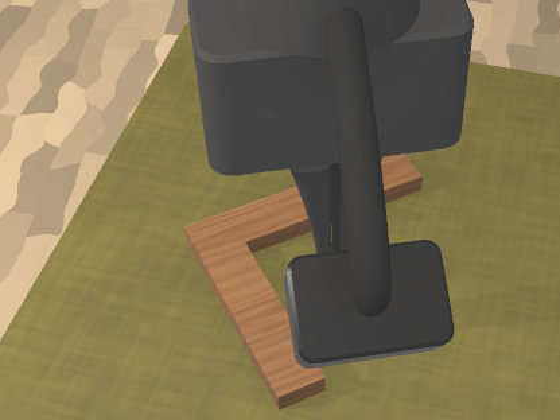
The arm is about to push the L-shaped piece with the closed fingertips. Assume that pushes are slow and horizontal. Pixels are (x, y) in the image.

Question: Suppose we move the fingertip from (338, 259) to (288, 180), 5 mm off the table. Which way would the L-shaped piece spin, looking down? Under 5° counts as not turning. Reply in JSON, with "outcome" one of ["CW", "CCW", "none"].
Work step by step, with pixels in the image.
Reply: In the image, it goes mostly up.
The center of mass is at (288, 253).
The push's line passes right of the center of mass.
Pushing up, right of the center of mass, turns it counterclockwise.
Answer: {"outcome": "CCW"}
